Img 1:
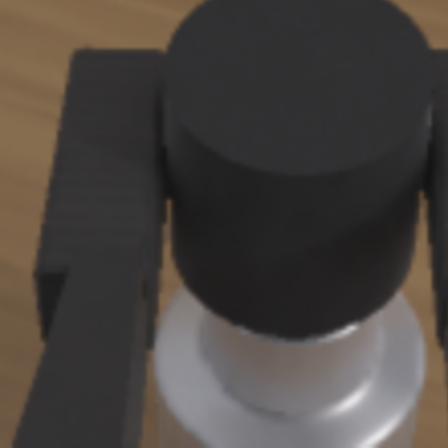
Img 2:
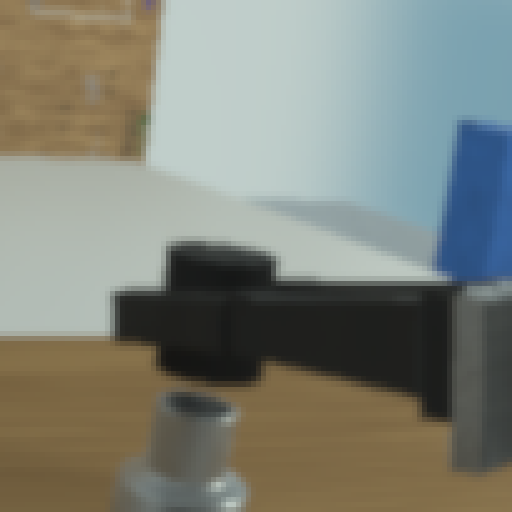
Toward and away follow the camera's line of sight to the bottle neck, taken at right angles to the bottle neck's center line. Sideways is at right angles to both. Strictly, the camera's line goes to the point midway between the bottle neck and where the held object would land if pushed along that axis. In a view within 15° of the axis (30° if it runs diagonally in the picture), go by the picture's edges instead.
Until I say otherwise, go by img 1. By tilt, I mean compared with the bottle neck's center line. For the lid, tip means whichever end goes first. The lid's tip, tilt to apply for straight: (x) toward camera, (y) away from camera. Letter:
y
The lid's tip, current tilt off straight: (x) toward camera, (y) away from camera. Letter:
x
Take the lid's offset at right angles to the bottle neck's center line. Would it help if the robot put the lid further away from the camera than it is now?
Yes
